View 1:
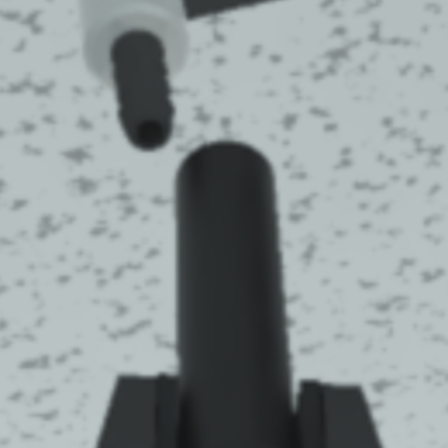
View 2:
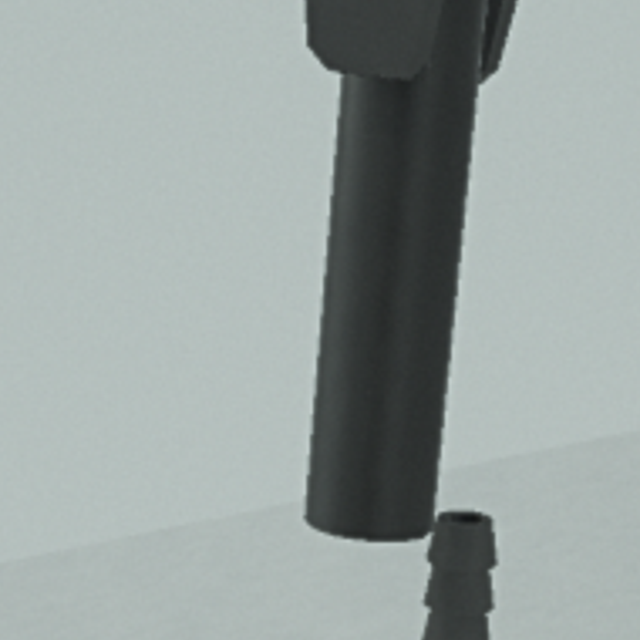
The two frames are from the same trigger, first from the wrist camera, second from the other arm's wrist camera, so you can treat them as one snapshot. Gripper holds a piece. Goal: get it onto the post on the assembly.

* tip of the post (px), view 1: [149, 132]
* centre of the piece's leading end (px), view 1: [224, 180]
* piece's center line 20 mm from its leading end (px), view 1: [232, 331]
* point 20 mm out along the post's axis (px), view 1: [172, 284]
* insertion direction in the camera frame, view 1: [-0.10, -0.52, 0.85]
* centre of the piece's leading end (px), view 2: [368, 527]
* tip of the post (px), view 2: [464, 518]
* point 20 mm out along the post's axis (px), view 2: [485, 214]
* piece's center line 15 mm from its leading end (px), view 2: [389, 293]
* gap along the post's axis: 0.5 mm
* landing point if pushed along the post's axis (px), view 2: [367, 534]
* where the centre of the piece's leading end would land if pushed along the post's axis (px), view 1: [224, 176]

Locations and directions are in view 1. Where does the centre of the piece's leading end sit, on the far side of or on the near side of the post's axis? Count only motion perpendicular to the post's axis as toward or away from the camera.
far side

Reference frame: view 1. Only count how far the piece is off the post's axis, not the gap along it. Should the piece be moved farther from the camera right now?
No

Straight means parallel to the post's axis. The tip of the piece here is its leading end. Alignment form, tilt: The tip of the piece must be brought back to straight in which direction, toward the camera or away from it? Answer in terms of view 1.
The tip must be brought back 2° toward the camera.

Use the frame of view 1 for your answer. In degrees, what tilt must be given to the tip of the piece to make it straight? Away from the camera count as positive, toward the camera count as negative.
-2°

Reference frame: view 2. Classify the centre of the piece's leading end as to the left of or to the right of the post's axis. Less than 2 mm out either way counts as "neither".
left

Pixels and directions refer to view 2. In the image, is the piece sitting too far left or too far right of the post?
Left
